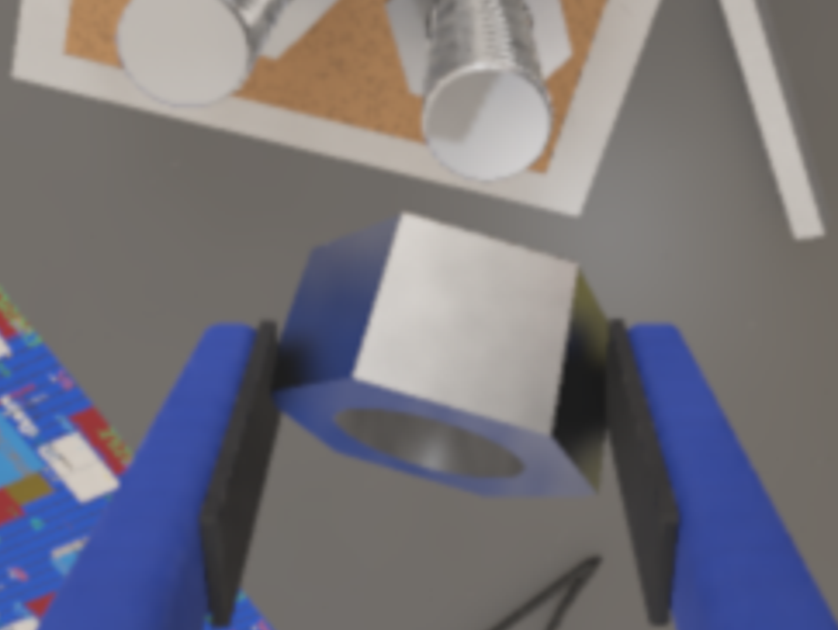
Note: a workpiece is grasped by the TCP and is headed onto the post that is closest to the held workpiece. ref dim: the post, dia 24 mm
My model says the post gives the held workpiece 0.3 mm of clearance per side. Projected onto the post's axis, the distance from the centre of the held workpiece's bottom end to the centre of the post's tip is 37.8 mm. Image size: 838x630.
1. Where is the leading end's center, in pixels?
x=465, y=291
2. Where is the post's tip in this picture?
x=487, y=125
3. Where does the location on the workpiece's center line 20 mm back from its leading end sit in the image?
x=429, y=441
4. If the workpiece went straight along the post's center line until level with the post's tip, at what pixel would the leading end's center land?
x=461, y=162
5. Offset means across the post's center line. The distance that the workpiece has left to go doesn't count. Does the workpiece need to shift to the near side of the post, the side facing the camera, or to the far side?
near
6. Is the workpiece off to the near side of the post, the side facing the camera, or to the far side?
far
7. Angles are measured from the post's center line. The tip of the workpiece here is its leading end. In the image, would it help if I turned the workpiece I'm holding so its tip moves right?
No
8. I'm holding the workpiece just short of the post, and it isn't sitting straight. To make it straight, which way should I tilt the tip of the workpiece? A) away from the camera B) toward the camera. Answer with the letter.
A
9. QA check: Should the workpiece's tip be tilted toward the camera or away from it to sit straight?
The tip should be tilted 31° away from the camera.
